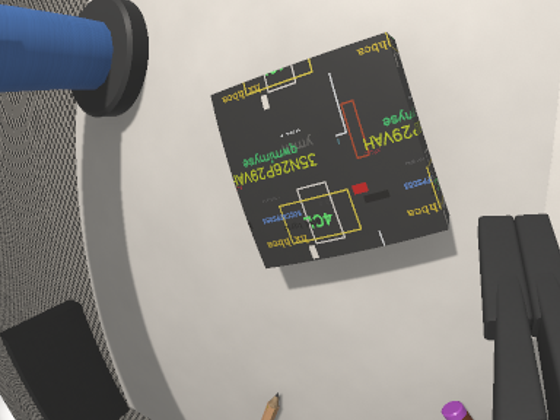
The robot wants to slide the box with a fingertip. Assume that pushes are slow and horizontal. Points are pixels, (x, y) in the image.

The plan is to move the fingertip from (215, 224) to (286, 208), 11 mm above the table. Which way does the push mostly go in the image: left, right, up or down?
right

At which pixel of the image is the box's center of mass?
(324, 158)

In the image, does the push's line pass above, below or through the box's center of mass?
Below it

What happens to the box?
It slides, and turns counterclockwise by about 10° (seen from above).
